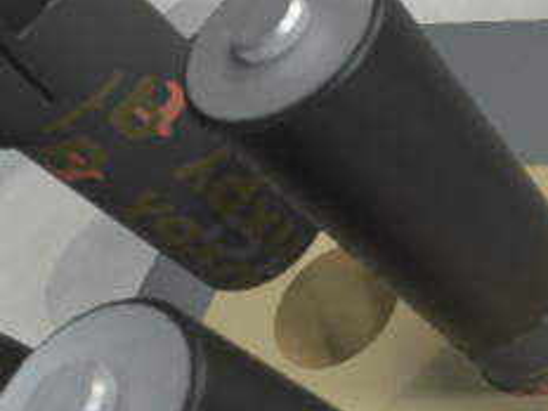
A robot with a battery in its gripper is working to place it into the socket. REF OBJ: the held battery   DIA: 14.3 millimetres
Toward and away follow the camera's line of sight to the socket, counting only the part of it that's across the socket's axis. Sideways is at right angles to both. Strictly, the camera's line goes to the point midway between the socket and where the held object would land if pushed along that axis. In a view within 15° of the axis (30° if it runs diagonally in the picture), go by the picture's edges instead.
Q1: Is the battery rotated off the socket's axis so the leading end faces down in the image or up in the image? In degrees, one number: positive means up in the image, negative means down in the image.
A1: -1

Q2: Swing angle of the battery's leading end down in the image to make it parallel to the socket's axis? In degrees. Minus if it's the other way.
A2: -1

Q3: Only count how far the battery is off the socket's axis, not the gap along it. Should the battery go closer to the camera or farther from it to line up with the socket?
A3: Farther
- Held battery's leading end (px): x=262, y=227
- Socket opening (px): x=336, y=304
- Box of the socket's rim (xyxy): [273, 242, 400, 369]
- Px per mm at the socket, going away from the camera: 6.8
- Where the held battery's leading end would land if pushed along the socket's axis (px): x=355, y=302
